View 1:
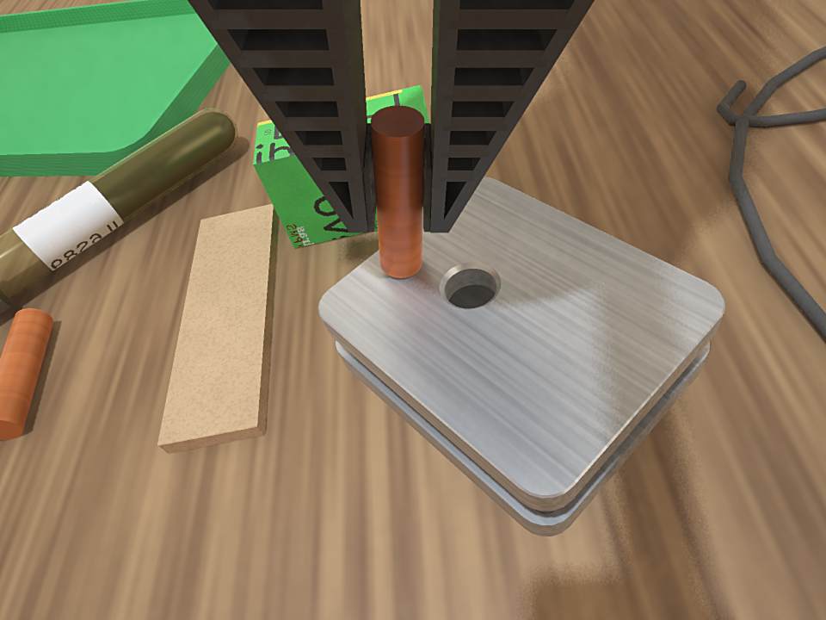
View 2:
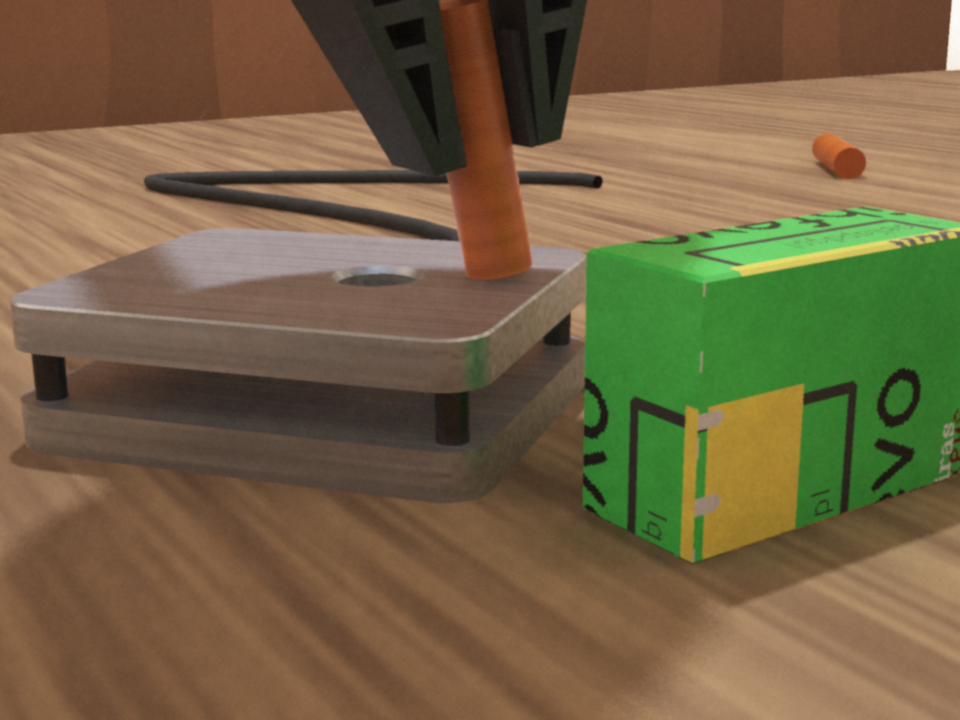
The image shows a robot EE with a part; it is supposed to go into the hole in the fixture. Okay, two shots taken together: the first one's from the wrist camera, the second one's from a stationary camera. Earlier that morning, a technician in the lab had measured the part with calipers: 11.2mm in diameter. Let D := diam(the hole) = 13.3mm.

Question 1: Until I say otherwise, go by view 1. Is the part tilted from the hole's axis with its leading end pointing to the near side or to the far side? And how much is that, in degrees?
3 degrees to the far side
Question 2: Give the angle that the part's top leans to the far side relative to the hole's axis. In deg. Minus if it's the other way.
-3
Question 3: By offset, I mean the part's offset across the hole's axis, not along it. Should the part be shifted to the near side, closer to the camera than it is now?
Yes
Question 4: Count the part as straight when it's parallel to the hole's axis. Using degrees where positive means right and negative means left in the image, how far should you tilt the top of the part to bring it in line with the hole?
-10°
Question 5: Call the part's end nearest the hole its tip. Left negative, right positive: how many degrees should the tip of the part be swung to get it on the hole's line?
10°
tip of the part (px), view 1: (401, 262)
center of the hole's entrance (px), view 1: (469, 285)
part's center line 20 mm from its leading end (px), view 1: (399, 204)
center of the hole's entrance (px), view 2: (377, 275)
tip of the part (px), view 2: (499, 268)
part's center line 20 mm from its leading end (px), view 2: (477, 149)
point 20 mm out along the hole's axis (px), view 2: (373, 154)
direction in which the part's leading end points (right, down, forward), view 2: [0.18, 0.92, 0.34]
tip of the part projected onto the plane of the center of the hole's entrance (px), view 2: (499, 275)
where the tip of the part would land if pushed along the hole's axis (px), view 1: (401, 265)
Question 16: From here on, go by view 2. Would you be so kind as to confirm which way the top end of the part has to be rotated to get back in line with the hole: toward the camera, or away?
Away
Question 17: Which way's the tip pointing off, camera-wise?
Away from the camera.
